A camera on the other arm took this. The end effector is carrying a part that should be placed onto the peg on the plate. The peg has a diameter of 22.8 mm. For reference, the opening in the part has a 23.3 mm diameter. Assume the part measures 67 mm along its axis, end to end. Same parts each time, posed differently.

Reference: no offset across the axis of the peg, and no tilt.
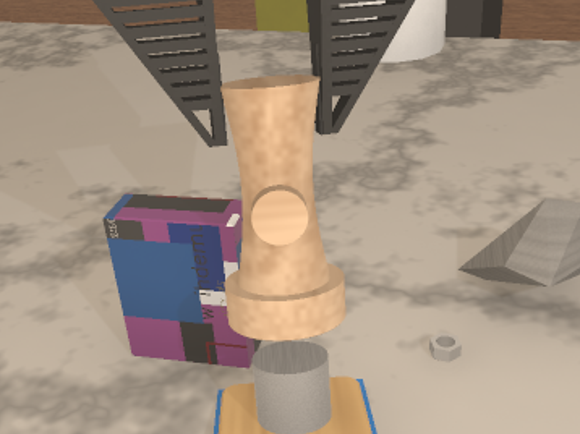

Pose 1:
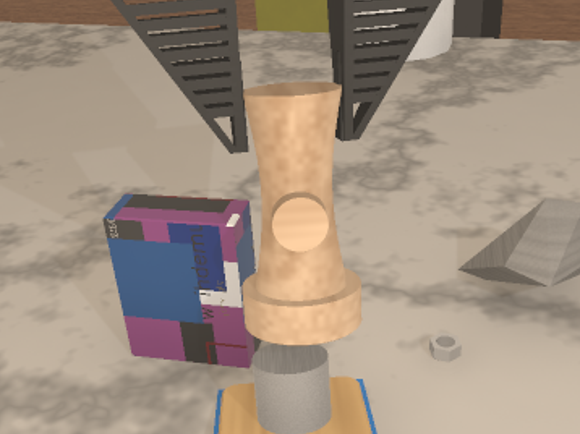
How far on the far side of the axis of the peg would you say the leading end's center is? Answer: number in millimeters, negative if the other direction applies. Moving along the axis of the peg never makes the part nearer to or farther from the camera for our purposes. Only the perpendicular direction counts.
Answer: 1.7
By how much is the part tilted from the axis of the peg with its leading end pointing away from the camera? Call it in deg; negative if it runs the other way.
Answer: 1
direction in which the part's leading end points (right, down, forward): [0.06, 0.92, 0.39]

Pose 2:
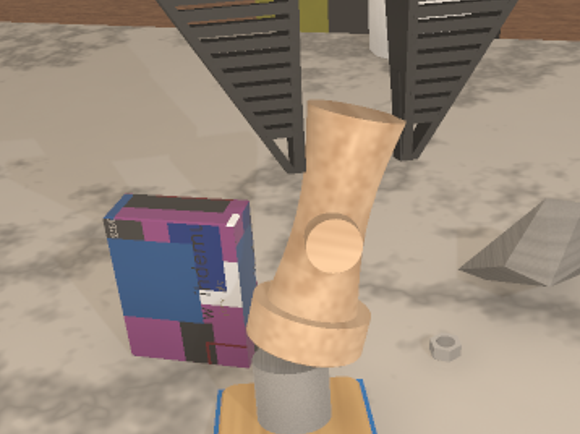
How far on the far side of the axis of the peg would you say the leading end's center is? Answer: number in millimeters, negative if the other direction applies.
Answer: -2.5
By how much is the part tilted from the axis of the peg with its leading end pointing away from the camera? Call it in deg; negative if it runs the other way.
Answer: 0
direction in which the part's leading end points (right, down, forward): [-0.19, 0.91, 0.37]

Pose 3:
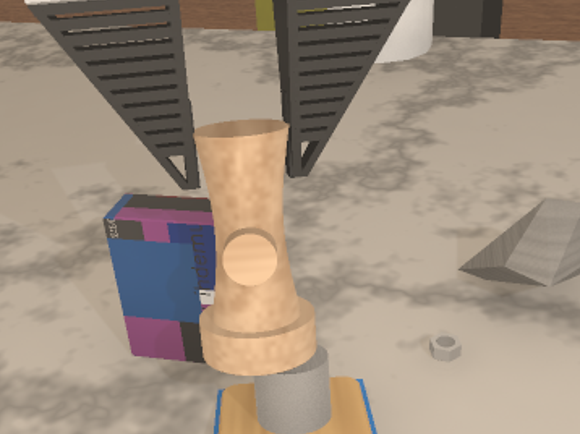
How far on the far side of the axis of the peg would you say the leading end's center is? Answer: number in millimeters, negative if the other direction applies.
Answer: 4.0
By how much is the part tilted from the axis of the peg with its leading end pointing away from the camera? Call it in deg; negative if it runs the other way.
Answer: 0
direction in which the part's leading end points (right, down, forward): [0.08, 0.92, 0.38]

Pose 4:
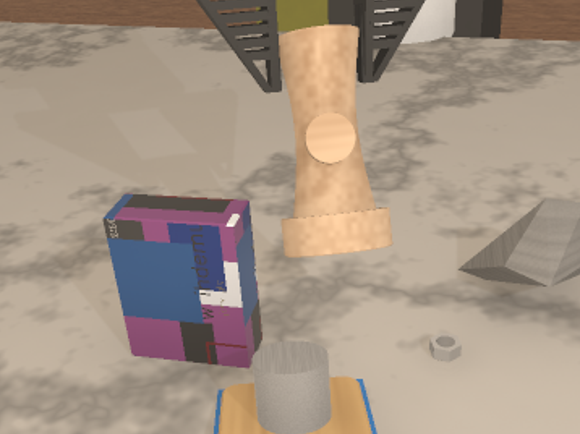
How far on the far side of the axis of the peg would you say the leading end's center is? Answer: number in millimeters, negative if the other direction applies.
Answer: 28.1
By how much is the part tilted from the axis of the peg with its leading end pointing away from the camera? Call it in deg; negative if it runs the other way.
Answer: -15
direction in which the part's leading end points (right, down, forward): [0.11, 0.99, 0.12]

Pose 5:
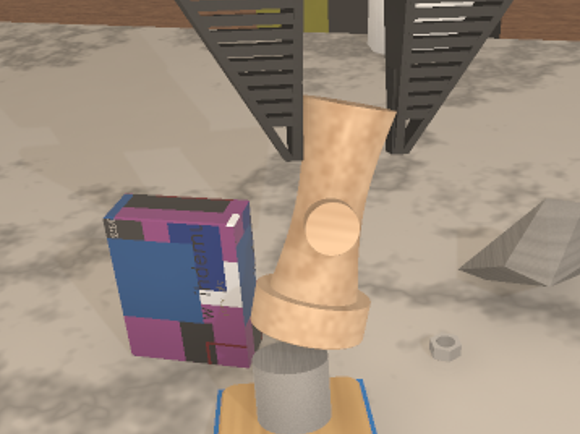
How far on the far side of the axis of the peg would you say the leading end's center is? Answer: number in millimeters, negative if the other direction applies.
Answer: 5.7
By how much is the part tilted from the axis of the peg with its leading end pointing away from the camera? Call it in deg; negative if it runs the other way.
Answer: -4
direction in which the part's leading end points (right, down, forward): [-0.16, 0.94, 0.30]

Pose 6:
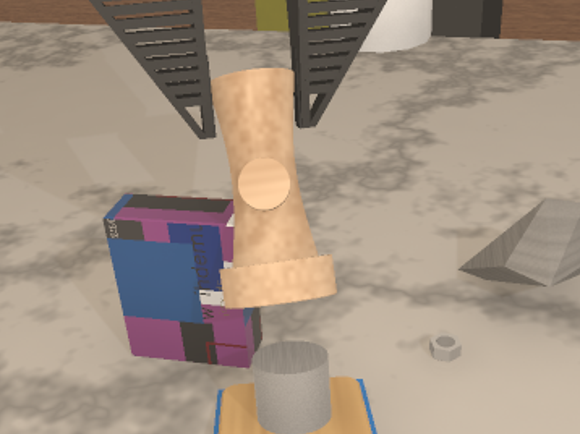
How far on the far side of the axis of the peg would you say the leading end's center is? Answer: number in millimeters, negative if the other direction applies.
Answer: 10.5
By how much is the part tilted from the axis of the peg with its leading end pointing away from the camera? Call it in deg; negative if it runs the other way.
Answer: -18
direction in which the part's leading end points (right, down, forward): [0.14, 0.99, 0.06]

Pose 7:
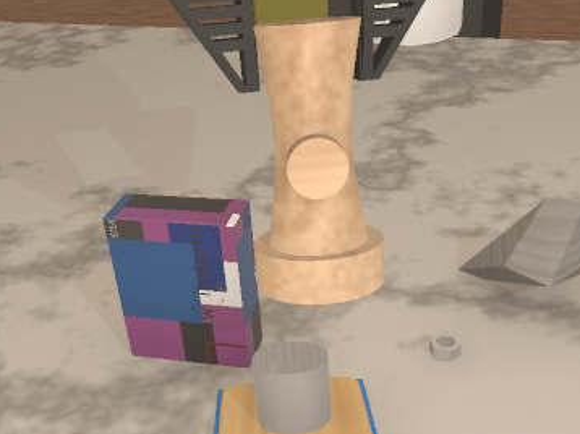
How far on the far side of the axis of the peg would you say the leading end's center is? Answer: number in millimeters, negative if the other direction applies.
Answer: -11.4
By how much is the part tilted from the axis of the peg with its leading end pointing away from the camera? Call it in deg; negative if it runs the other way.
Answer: 0
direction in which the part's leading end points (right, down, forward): [0.08, 0.92, 0.37]
